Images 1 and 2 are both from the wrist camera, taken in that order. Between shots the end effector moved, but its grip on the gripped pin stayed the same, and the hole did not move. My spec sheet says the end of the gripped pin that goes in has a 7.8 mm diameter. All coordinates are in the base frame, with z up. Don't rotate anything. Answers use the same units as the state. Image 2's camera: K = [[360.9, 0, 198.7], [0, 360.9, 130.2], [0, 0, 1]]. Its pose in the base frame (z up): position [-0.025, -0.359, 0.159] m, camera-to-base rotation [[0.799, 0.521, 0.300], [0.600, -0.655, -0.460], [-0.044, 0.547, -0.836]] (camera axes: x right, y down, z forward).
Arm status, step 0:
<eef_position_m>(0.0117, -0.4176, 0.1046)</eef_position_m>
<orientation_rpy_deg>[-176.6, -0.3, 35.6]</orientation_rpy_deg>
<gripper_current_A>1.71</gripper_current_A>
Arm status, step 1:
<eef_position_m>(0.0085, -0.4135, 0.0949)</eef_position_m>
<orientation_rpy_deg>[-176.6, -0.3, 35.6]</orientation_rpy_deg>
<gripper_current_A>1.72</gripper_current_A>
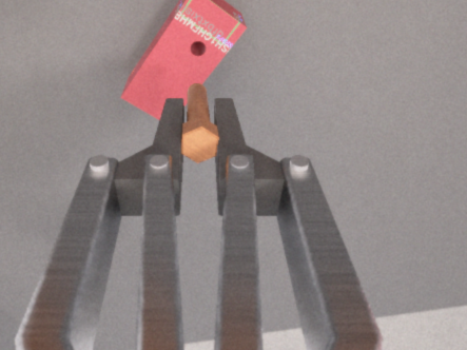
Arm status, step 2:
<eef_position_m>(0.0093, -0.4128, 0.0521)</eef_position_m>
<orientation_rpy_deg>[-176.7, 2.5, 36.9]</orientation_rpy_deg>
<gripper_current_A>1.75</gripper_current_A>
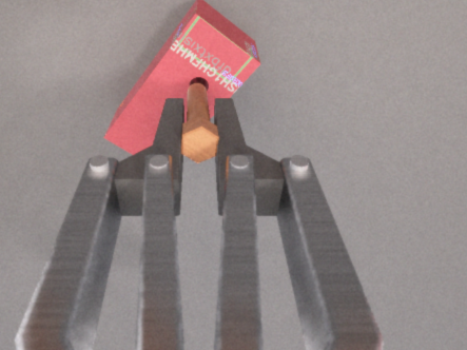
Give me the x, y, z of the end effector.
(0.0093, -0.4128, 0.0521)
